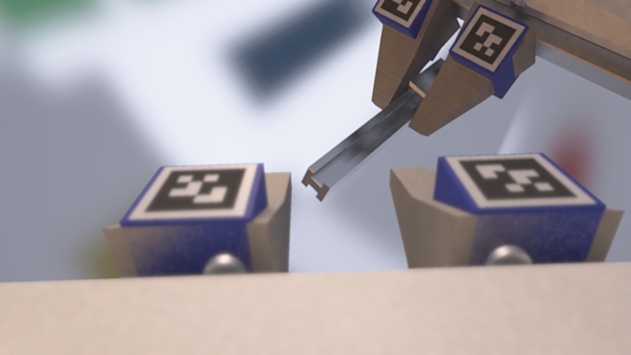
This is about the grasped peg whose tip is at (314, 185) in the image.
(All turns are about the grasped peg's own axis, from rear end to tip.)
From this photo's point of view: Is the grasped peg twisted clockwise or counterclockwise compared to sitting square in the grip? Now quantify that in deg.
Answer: clockwise, 14 degrees
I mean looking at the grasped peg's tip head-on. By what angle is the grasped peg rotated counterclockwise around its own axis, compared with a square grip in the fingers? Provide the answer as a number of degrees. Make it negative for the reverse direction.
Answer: -14
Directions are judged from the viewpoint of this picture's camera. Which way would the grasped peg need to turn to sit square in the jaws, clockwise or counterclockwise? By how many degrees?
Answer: counterclockwise, 14 degrees
